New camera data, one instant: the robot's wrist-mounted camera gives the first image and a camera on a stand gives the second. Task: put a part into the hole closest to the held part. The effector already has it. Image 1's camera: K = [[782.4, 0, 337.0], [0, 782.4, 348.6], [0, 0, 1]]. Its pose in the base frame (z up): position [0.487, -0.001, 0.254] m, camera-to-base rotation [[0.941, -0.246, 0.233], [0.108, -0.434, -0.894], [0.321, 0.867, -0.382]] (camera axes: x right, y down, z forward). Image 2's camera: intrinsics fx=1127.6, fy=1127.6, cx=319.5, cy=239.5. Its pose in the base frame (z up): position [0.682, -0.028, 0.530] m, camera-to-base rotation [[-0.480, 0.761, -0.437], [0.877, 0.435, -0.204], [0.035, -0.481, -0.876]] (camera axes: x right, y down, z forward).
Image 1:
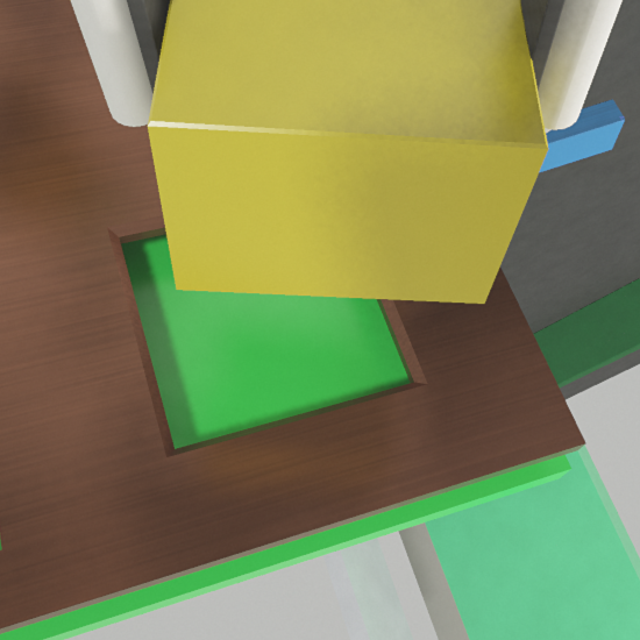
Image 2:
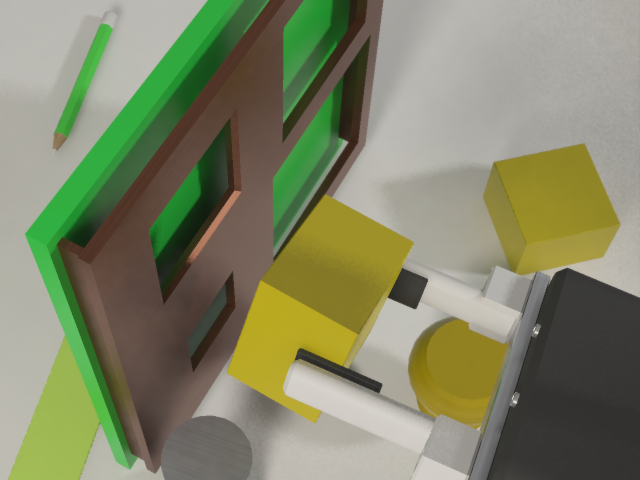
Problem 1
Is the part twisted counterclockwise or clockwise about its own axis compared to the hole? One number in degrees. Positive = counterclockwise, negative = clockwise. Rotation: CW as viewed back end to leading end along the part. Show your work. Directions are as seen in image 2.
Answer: Across its leading end, its midline runs from (242, 328) to (305, 241)
Matched to the hole, that would run from (238, 341) to (310, 228)
So it's rolled about 20° clockwise
Final answer: -20
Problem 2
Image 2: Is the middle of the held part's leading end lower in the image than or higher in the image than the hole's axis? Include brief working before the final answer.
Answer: Leading end at (275, 283), hole at (199, 209)
Gap along the axis ≈ 39.1 mm
Pushed straight in, it lands at (181, 235)
Its miss has a component of 31.4 px down in the image
Scale that way ≈ 2.75 px/mm
Offset = 31.4 / 2.75 = 11.4 mm
Final answer: lower
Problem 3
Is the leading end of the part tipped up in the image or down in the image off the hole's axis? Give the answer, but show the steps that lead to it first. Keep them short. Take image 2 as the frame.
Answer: Leading end at (275, 283)
30 mm back along its center line: (349, 324)
If it were straight, that would be at (350, 321)
The difference has a component of 3.1 px down in the image
At about 2.86 px/mm, that's 3.1 / 2.86 = 1.1 mm
Its back end leans asin(1.1 / 30) = 2° that way, so its leading end points up in the image
Final answer: up
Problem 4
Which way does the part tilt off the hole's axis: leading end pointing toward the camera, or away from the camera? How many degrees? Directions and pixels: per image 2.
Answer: toward, 5°
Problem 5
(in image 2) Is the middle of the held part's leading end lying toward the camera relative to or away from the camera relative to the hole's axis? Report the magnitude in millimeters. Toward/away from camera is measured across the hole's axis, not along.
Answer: toward, 4.9 mm
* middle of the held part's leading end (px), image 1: (333, 183)
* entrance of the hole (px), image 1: (263, 303)
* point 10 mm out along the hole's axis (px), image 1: (264, 280)
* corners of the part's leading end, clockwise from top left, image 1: (205, 79), (460, 95), (483, 305), (176, 291)
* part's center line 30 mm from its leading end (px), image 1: (346, 44)
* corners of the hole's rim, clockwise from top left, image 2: (234, 114), (238, 192), (166, 298), (152, 228)
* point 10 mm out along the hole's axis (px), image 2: (222, 221)
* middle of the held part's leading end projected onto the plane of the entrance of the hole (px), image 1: (315, 290)
